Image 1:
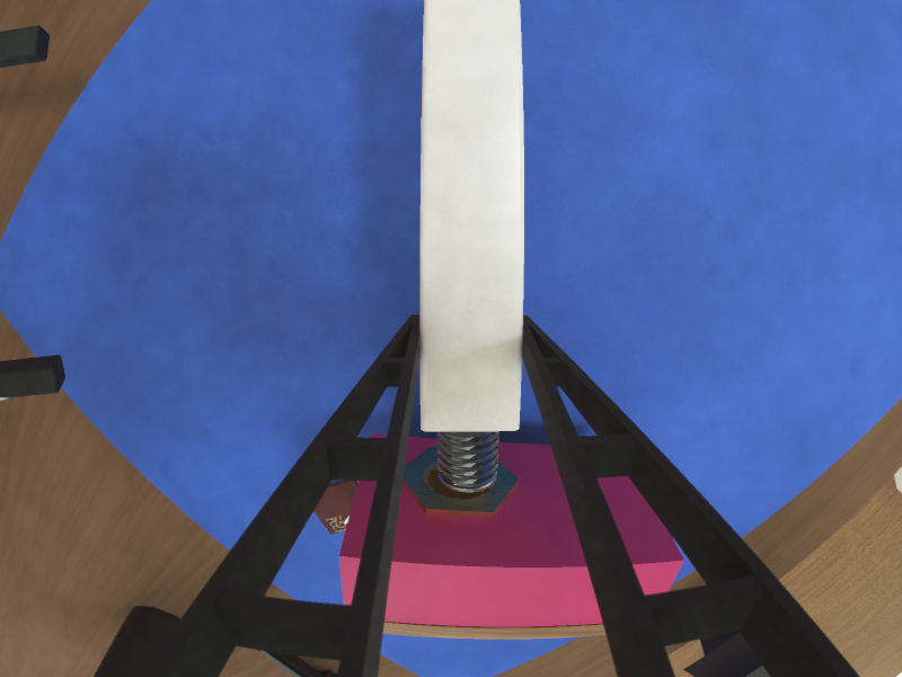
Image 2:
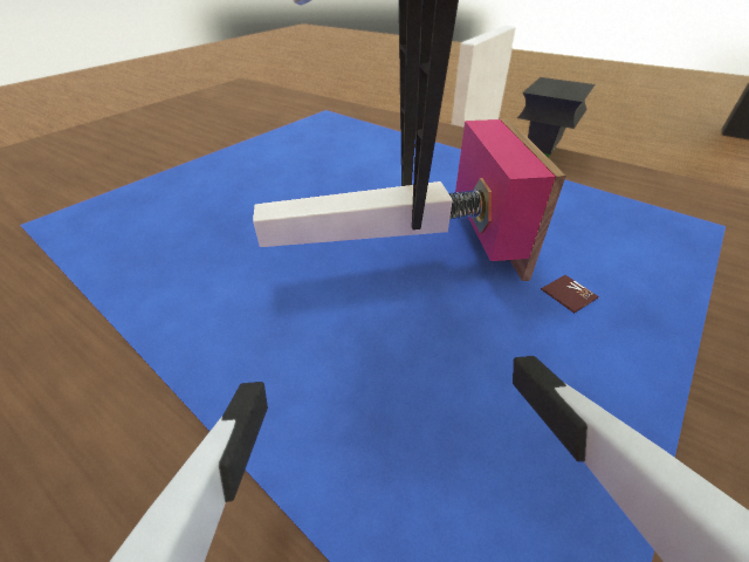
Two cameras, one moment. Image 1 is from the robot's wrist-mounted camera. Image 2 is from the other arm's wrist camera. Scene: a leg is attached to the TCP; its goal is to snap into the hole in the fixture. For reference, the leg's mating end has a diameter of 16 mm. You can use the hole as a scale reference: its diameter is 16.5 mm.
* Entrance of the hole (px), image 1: (459, 476)
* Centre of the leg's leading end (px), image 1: (467, 475)
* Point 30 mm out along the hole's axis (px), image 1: (469, 374)
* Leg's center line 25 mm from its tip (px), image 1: (468, 391)
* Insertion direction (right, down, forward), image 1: [-0.08, 0.93, 0.35]
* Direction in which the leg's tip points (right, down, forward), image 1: [0.00, 0.93, 0.36]
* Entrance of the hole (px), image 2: (480, 206)
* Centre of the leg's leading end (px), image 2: (477, 203)
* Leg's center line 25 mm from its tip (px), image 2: (437, 207)
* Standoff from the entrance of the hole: 1.0 mm
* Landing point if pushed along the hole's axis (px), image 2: (479, 203)
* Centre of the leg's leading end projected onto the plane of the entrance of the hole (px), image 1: (467, 478)
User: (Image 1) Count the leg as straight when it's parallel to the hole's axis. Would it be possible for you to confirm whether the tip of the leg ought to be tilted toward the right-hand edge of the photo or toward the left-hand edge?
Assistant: It ought to be tilted toward the left-hand edge.
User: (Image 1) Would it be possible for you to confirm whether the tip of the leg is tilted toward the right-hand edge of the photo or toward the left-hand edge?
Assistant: It is tilted toward the right-hand edge.
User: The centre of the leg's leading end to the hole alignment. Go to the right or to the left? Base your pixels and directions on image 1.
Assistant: Left
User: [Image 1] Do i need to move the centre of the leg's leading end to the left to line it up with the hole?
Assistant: Yes
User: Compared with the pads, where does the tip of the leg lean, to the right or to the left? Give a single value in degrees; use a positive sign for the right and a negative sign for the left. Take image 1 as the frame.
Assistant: 0
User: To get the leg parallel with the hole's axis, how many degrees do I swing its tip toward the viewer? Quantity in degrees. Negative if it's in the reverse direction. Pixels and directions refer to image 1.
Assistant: 1
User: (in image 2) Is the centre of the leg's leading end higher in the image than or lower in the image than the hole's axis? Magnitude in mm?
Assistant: 1.8 mm higher
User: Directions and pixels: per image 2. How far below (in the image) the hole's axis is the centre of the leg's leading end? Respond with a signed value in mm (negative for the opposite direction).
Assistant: -1.8
